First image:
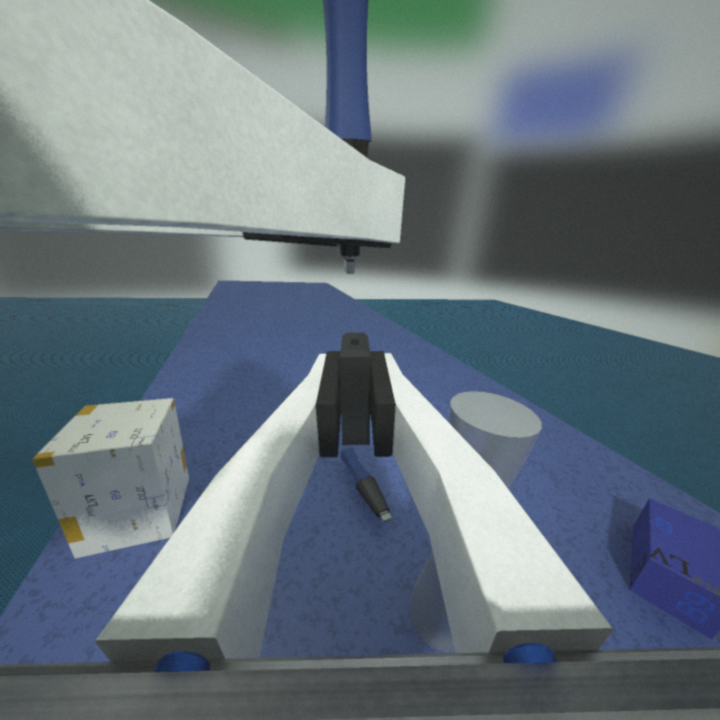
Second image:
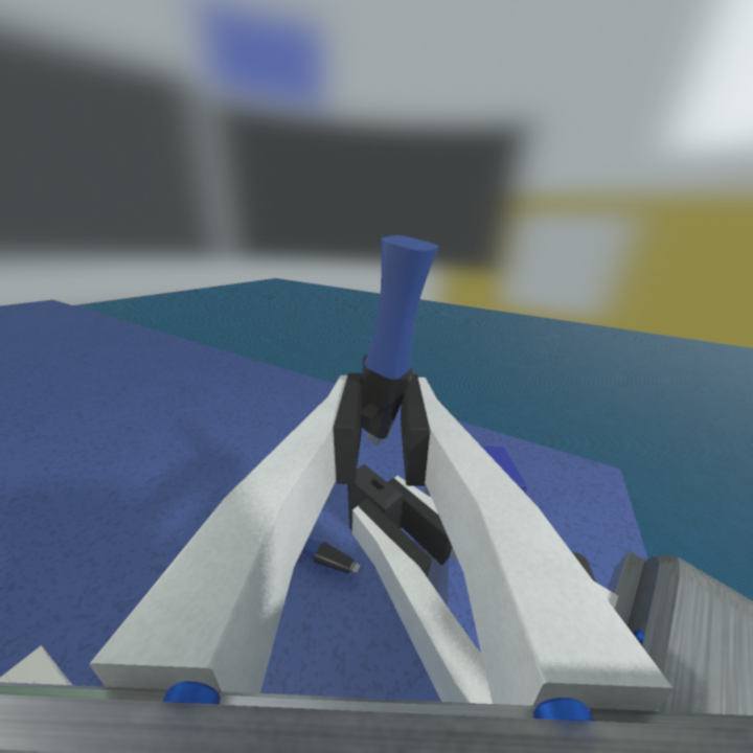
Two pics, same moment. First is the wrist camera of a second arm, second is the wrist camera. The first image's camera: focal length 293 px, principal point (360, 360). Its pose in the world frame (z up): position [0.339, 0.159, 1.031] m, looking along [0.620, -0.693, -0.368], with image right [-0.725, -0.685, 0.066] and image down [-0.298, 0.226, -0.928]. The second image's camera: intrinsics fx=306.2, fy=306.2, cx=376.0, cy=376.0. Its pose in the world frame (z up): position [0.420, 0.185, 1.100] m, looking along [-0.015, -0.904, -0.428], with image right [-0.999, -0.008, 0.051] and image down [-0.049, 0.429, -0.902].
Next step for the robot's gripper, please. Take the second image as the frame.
Tilt the held piece's tail end 7° to the left and 7° away from the viewer, pivoting on its tip. Roll it 13° clockwise, as seen from its tail end. Move the held piece 1 mm to the right and 1 mm away from the viewer. Then slide it straight in.

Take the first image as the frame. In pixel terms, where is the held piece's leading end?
(348, 271)

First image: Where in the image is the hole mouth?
(354, 341)

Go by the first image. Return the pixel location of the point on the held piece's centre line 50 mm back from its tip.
(346, 87)

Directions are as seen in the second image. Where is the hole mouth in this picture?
(376, 484)

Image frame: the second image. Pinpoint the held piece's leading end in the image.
(373, 440)

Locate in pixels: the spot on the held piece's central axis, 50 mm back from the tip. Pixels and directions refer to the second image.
(393, 335)

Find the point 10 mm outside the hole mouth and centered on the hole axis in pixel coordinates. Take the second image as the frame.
(376, 468)

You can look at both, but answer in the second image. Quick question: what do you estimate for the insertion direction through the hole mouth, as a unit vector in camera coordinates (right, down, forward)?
[-0.01, 0.88, 0.47]

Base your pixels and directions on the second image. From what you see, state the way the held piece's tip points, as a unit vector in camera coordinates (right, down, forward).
[-0.13, 0.81, 0.57]

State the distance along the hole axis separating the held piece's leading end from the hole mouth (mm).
27 mm

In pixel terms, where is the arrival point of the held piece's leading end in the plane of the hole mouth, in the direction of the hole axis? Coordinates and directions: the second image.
(373, 486)

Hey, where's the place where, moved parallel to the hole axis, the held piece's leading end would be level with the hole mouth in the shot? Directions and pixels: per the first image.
(349, 341)
